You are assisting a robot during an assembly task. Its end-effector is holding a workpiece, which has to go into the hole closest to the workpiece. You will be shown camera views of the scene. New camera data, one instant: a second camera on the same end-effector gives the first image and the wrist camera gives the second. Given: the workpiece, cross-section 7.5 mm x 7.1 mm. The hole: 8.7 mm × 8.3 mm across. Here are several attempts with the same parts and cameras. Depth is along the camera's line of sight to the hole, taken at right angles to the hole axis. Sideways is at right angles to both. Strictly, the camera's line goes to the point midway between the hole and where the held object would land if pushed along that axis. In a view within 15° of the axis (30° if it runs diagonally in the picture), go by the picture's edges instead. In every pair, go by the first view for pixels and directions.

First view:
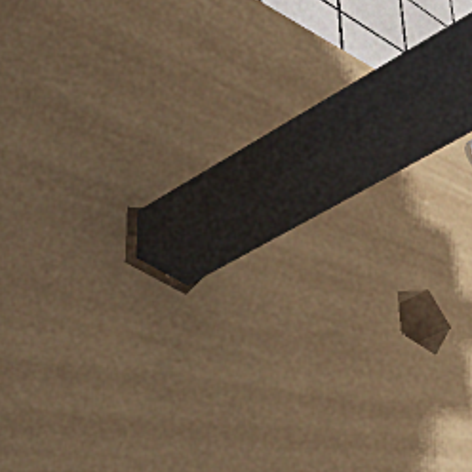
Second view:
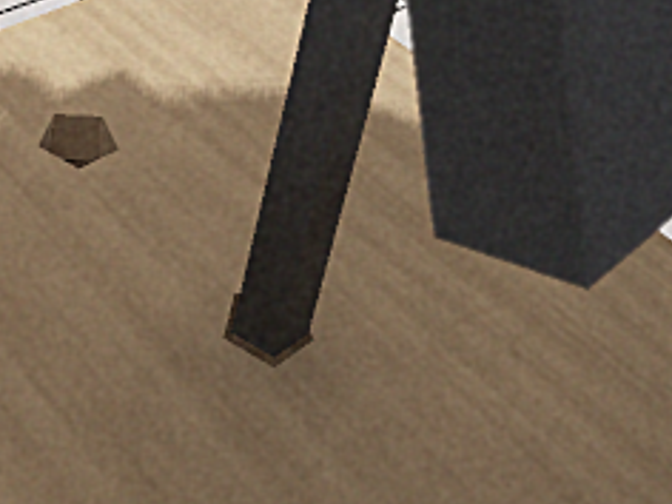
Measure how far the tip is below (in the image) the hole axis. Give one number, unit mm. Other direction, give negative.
0.0
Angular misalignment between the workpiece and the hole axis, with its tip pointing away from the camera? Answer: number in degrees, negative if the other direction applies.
0
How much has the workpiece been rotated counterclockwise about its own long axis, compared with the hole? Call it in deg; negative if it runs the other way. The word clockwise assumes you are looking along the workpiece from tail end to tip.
0
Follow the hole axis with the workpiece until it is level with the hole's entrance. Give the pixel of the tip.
(170, 246)

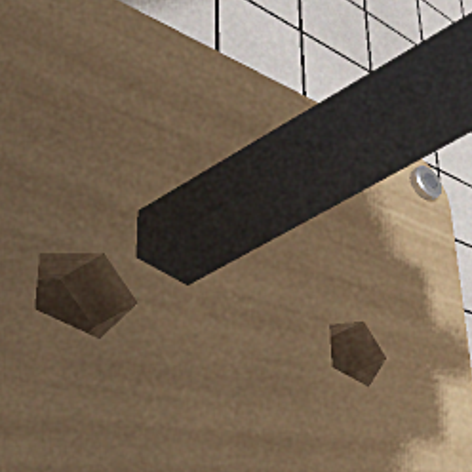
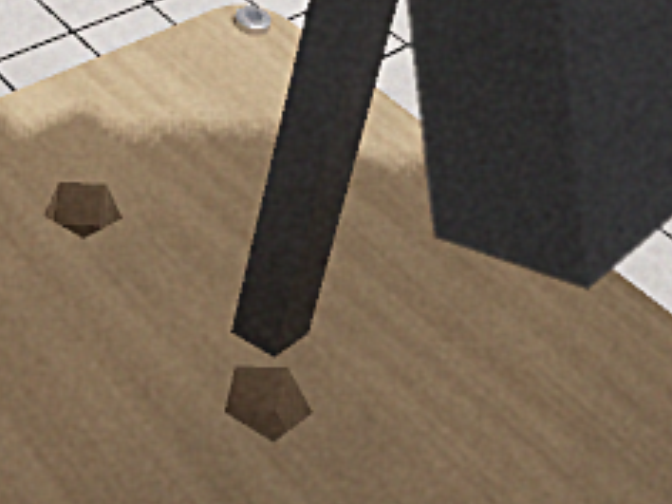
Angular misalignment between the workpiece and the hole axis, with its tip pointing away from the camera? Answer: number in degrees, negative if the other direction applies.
0
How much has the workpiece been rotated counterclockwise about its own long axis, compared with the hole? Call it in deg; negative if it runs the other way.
0
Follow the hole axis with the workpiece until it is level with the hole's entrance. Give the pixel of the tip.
(102, 285)

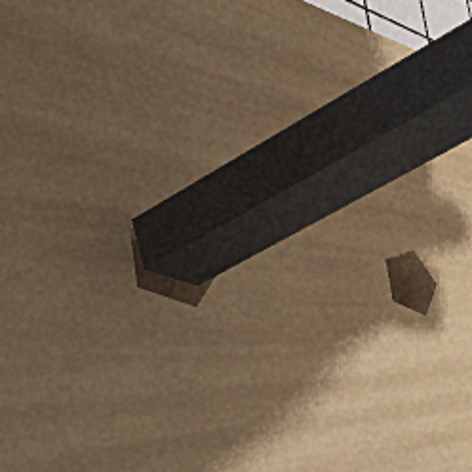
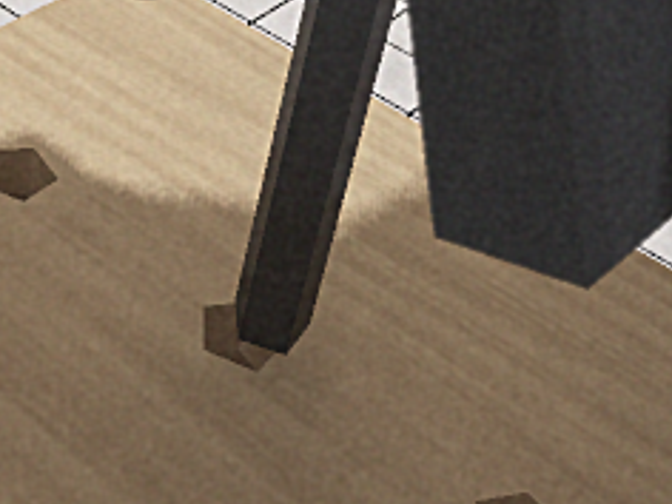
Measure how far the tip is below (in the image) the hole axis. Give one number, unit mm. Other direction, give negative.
-1.2
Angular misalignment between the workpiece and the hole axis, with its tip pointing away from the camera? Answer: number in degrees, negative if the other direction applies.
-3
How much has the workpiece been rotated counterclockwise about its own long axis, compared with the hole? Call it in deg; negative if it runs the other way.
+3
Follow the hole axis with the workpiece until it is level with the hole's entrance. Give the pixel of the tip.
(148, 258)
